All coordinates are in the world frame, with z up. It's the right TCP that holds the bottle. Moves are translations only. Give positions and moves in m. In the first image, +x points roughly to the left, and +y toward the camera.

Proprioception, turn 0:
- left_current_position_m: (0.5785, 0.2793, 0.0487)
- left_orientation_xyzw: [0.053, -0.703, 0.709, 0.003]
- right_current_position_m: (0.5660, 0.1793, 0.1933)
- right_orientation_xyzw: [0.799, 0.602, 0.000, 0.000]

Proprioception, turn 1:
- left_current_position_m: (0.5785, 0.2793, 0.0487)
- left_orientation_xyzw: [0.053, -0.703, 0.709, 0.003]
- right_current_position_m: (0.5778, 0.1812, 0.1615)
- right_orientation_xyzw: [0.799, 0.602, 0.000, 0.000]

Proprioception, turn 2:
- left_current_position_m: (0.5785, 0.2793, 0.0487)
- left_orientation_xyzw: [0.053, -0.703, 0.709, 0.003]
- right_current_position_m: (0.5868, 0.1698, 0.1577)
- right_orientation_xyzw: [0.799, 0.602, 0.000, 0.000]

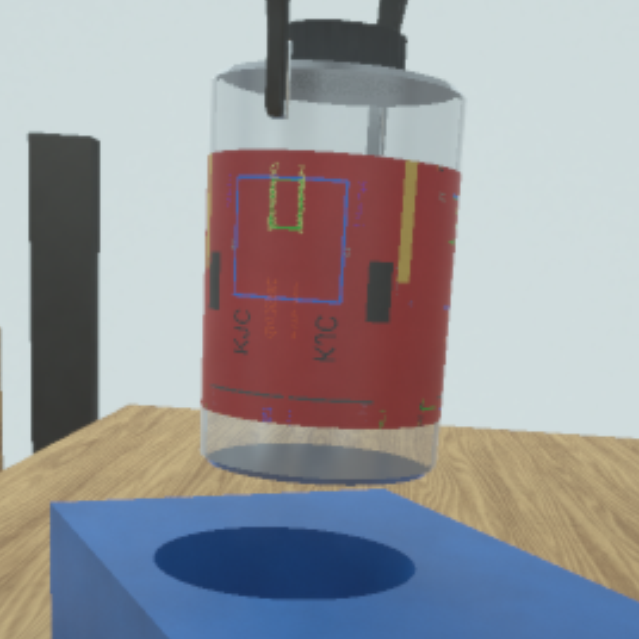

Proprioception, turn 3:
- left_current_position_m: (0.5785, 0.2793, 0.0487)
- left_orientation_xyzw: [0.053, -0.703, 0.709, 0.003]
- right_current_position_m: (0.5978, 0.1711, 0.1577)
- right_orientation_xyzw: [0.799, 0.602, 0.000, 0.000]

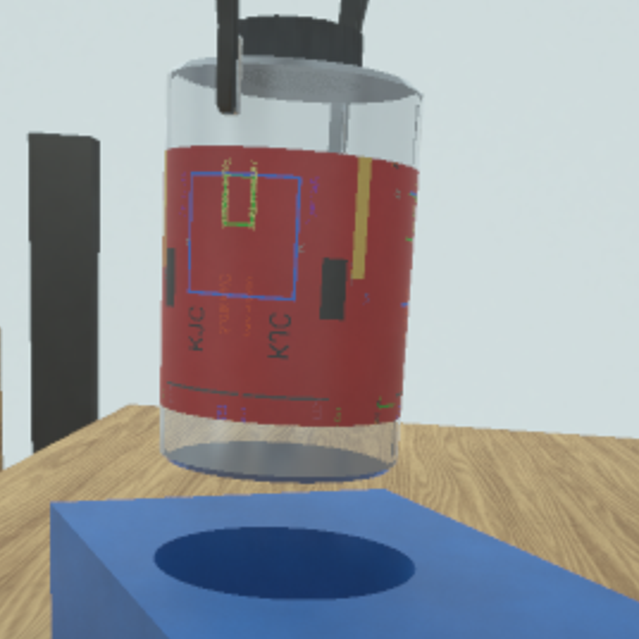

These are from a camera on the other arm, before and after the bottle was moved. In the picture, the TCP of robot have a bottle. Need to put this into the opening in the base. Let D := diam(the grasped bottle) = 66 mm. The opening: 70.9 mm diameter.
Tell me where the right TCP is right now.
(0.5978, 0.1711, 0.1577)
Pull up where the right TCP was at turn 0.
(0.5660, 0.1793, 0.1933)
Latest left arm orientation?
[0.053, -0.703, 0.709, 0.003]
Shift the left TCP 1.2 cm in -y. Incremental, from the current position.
(0.0000, -0.0120, 0.0000)
